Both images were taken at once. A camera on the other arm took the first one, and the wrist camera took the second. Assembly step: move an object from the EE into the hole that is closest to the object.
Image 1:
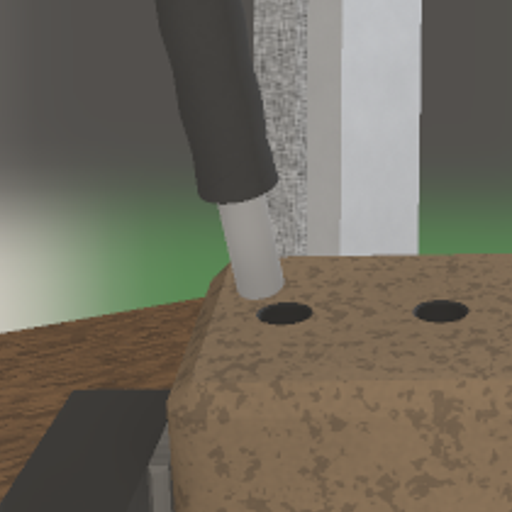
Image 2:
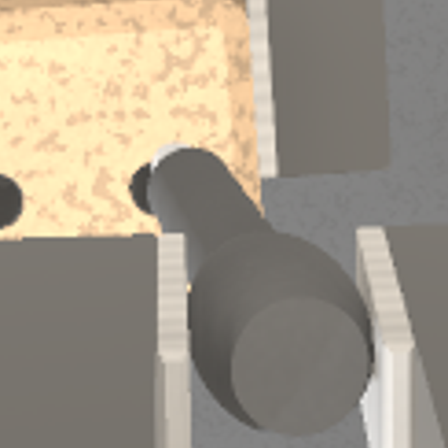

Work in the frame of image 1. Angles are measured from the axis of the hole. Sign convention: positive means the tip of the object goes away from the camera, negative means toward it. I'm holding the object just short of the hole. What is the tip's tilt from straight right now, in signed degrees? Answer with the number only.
7

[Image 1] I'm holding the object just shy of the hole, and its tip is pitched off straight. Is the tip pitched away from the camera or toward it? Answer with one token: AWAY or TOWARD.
AWAY

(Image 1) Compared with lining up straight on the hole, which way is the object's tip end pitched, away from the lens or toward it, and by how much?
Away from the lens, 7°

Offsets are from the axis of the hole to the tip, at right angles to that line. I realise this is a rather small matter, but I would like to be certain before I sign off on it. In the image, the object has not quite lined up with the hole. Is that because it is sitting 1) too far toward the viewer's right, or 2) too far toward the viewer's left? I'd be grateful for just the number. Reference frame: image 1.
2

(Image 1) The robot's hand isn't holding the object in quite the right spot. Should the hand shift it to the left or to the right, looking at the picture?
It should shift it to the right.

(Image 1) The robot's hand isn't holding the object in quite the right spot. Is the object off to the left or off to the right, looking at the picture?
It's off to the left.

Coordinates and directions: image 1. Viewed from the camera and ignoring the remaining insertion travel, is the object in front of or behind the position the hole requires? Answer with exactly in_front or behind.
in_front

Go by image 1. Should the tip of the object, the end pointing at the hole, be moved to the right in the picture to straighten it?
No

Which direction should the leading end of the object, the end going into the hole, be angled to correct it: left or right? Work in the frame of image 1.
left

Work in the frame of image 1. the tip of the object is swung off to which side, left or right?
right
